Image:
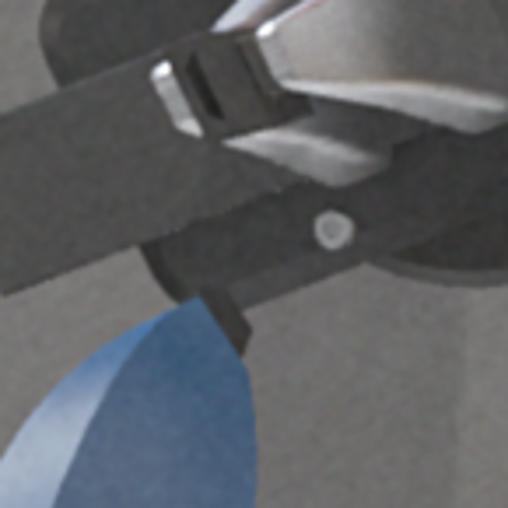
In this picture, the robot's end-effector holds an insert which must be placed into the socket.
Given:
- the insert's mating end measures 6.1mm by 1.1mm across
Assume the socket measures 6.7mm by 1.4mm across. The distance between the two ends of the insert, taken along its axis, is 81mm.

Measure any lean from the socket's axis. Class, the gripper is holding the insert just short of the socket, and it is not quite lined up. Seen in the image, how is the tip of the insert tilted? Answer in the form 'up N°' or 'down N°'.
up 11°

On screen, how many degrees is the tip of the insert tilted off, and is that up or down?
11°, up

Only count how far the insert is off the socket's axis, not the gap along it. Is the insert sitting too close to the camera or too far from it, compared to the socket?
Too close

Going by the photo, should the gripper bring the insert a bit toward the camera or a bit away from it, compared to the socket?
A bit away from the camera, 2.7 mm.

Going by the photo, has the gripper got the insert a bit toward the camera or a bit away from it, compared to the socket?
A bit toward the camera, 2.7 mm.

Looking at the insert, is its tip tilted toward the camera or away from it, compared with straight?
away

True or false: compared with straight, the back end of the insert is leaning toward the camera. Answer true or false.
true

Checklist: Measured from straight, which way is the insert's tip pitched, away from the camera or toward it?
The tip is pitched 6° away from the camera.

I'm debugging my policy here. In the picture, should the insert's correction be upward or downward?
Upward

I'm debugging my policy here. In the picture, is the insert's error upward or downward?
Downward

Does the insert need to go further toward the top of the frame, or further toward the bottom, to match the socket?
Further toward the top
